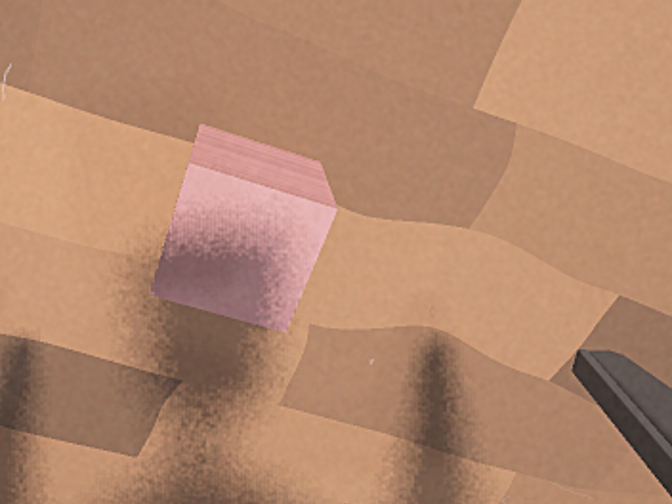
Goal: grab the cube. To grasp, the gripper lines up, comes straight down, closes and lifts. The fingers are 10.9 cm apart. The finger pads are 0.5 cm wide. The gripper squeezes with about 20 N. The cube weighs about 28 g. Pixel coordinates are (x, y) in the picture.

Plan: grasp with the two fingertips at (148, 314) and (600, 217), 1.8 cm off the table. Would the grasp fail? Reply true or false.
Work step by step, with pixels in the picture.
Way in: clear.
The fingers overlap it by 1.3 cm from their tips.
They only catch its edge, so the first finger pushes it aside.
Answer: true
